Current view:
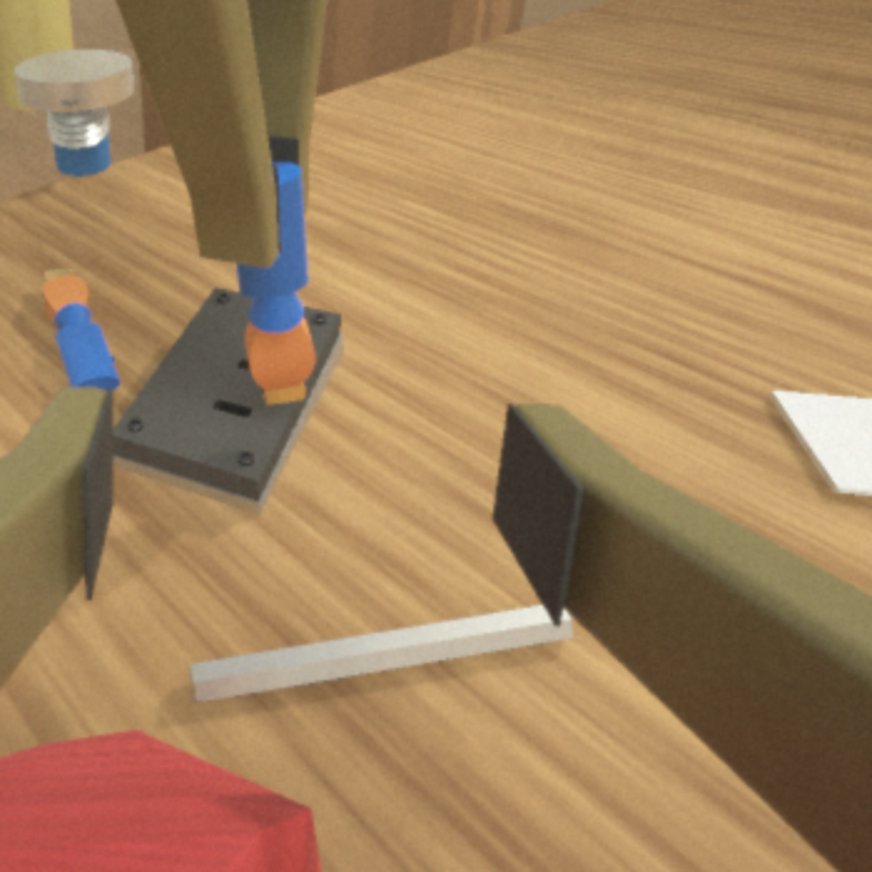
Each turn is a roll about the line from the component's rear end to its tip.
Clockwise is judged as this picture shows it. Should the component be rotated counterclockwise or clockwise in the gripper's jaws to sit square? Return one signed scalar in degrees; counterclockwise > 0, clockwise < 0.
-30
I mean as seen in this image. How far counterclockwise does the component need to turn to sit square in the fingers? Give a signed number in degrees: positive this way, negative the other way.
-30
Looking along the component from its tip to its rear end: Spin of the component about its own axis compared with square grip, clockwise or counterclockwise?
clockwise
